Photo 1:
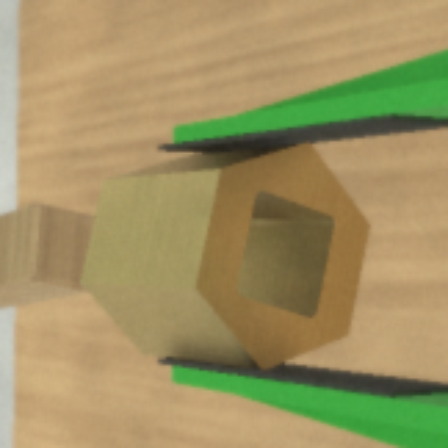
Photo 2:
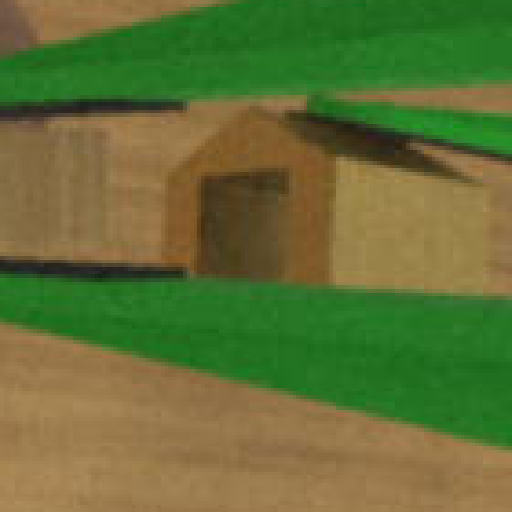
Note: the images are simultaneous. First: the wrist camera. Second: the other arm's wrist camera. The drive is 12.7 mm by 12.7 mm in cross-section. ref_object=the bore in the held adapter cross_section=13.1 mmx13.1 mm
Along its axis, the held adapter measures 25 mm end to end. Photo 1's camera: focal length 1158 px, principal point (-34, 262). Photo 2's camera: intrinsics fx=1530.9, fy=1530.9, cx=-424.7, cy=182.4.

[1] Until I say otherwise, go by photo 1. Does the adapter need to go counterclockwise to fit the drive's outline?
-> Yes

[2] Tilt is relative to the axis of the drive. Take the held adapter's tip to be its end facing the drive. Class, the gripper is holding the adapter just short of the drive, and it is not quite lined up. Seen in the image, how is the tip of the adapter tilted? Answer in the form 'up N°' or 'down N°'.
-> up 8°

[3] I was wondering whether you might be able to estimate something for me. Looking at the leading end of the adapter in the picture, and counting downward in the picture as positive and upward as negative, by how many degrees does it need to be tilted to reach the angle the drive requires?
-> +8°
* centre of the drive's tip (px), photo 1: (66, 246)
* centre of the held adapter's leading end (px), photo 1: (162, 254)
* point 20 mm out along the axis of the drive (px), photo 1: (141, 227)
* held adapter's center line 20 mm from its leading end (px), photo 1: (259, 254)
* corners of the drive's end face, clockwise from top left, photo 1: (40, 207), (97, 220), (92, 285), (35, 274)
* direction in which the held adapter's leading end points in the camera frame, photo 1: [-0.45, -0.01, 0.89]
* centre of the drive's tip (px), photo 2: (73, 187)
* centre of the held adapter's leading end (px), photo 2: (241, 227)
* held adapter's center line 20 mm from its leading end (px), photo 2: (363, 248)
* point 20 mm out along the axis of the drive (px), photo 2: (212, 187)
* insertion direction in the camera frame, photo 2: [-0.92, 0.00, -0.38]
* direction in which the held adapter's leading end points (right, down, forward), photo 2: [-0.91, -0.14, -0.39]
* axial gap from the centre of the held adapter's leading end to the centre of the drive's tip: 24.8 mm
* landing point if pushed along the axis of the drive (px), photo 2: (70, 229)
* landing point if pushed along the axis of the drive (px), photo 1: (67, 275)

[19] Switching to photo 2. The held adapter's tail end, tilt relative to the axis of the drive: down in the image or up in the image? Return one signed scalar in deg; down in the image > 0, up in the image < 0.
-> +8
